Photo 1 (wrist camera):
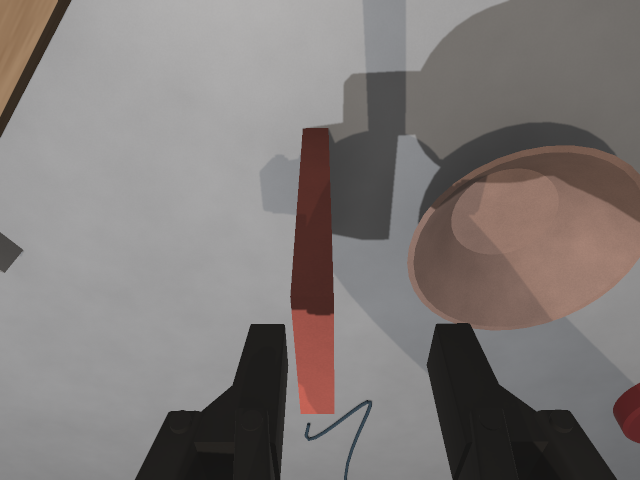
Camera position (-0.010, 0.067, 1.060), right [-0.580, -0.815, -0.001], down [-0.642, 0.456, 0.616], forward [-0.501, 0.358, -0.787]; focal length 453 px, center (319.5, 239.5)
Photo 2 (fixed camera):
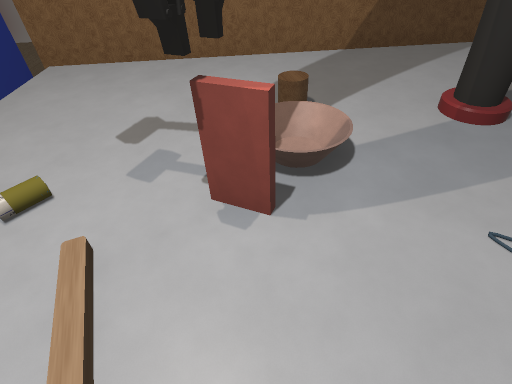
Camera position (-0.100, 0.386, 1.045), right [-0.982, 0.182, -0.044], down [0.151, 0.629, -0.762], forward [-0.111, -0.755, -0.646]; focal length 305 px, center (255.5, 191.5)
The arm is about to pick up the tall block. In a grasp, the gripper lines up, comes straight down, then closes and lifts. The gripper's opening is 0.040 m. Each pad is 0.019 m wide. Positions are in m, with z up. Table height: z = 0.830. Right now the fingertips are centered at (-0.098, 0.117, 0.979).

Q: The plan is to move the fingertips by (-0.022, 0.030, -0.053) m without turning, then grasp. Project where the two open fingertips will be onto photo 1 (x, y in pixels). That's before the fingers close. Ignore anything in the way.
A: (270, 299) and (365, 299)

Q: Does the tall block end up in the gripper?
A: Yes.
